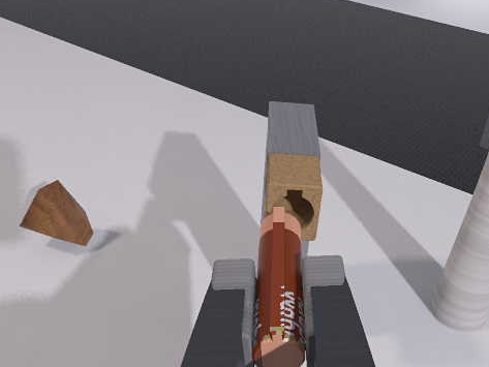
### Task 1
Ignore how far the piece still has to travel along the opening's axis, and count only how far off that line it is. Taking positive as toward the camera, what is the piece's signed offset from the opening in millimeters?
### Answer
+1.4 mm
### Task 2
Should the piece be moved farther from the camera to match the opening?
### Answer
Yes
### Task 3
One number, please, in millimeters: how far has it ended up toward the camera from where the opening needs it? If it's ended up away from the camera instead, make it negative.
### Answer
+1.4 mm
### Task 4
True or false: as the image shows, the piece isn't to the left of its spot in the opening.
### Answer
False
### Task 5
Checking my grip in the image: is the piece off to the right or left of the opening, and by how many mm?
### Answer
Left, 3.0 mm
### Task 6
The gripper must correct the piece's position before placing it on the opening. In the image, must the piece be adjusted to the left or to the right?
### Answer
To the right
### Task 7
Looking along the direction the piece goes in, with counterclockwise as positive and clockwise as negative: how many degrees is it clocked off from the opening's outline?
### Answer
7°
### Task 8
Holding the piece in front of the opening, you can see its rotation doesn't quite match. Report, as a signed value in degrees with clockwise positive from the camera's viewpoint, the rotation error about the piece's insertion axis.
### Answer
-7 degrees
